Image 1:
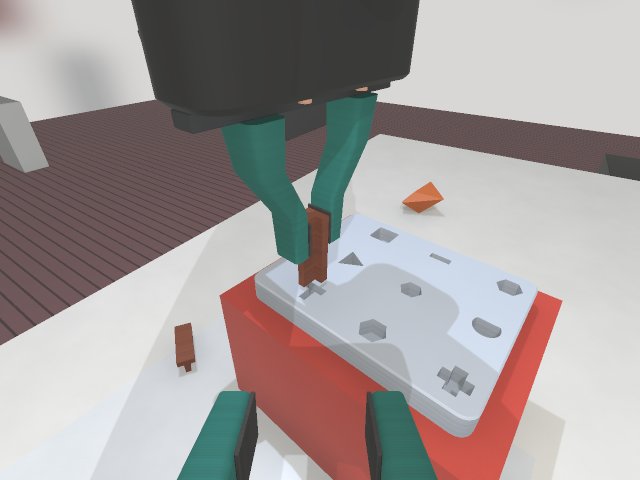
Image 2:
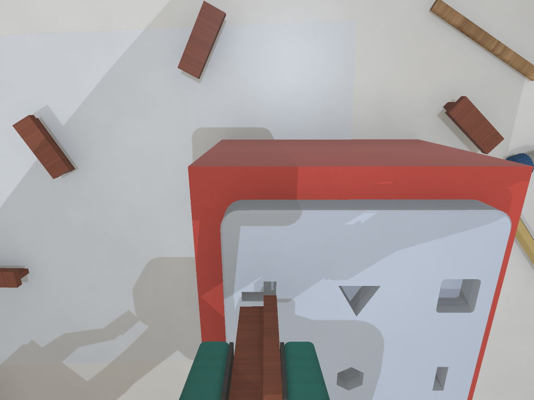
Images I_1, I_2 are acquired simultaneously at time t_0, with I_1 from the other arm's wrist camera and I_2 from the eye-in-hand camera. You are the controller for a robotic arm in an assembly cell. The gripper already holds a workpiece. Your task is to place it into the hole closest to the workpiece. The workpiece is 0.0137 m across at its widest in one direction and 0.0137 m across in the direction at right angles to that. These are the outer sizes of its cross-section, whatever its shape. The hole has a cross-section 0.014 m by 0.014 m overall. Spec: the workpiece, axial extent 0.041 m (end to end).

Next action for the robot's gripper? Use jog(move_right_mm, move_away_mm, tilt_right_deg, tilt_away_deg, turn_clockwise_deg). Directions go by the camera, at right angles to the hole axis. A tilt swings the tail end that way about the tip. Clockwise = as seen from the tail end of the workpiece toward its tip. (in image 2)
jog(0.0, 0.0, 0, 0, 0)
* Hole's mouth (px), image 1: (309, 291)
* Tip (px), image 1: (309, 279)
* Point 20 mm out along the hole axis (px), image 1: (309, 264)
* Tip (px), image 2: (258, 310)
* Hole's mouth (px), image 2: (258, 296)
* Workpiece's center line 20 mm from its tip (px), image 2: (257, 351)
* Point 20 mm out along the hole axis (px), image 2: (257, 331)
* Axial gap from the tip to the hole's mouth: 9.0 mm
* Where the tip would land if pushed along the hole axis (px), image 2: (258, 296)
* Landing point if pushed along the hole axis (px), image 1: (309, 291)
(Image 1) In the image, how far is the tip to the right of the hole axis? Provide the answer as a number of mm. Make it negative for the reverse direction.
0.0
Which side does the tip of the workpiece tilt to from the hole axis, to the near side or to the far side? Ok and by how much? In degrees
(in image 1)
0 deg
